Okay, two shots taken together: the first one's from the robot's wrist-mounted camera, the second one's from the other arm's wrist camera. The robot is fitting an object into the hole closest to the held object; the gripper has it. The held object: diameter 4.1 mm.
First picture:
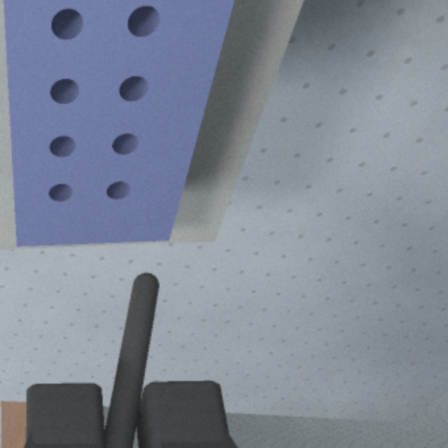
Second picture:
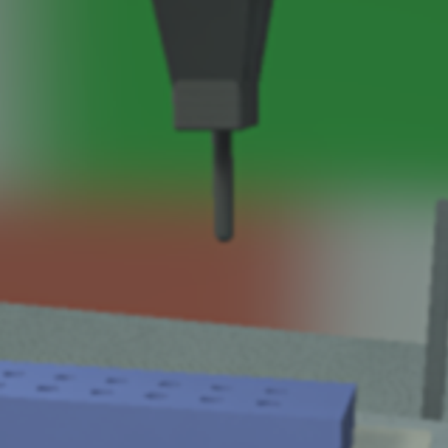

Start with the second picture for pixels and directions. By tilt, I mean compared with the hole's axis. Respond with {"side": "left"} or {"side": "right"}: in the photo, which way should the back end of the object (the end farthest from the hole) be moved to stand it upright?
{"side": "right"}
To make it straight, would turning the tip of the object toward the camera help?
Yes
